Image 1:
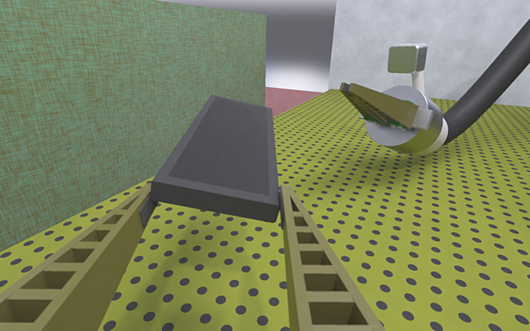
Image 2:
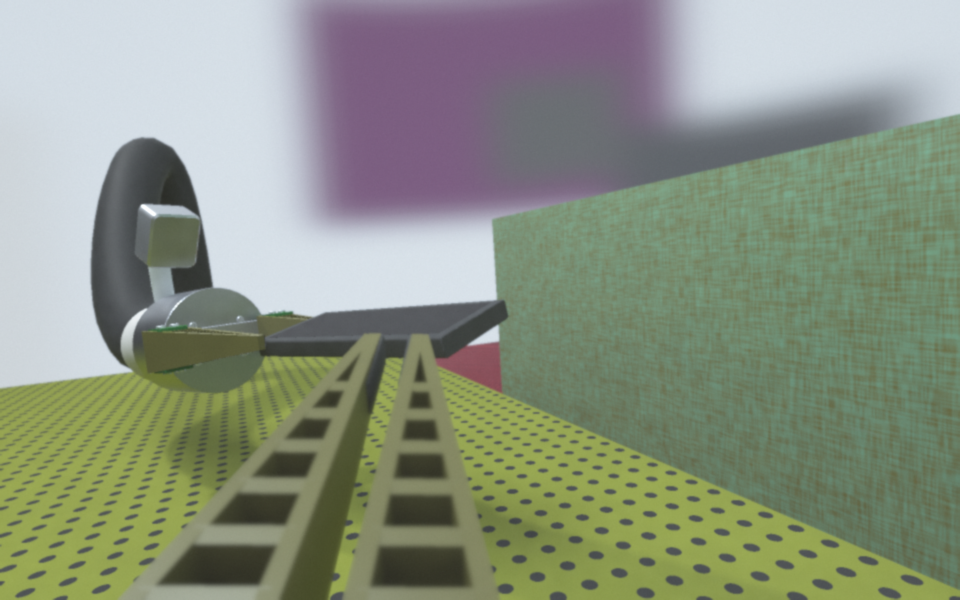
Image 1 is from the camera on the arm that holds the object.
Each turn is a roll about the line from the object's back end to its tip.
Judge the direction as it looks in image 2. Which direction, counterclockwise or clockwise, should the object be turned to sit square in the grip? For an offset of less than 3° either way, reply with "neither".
Clockwise
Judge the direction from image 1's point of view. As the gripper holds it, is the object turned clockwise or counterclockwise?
Clockwise
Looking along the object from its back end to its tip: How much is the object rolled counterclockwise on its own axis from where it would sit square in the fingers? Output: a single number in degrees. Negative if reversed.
-12
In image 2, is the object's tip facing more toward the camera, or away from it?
Toward
